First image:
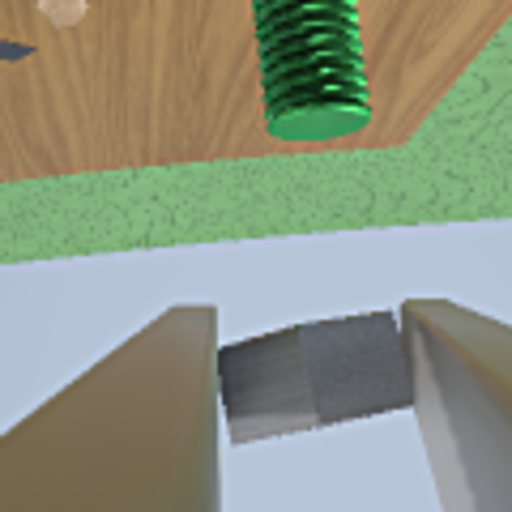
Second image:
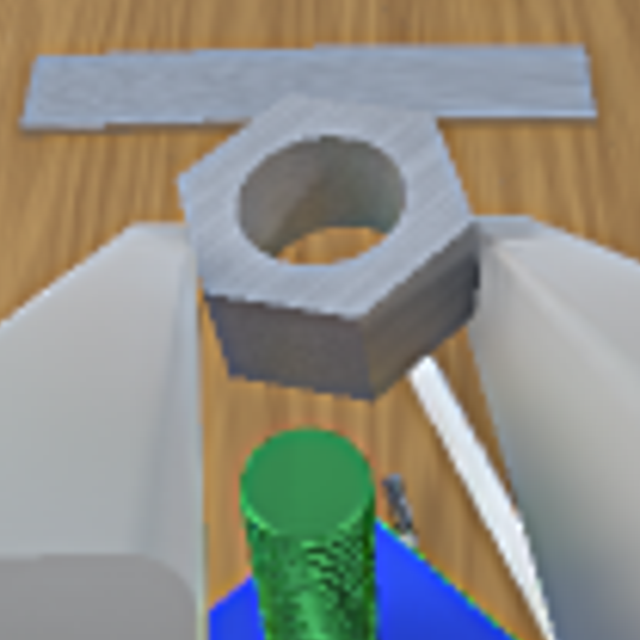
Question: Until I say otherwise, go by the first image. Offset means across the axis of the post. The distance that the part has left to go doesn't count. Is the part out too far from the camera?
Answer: Yes
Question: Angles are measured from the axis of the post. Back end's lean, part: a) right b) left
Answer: a
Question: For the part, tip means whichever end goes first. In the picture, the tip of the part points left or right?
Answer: left
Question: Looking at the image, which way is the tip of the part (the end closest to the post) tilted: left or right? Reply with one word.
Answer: left
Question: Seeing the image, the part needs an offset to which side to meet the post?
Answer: The right
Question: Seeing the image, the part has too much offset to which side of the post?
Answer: The left
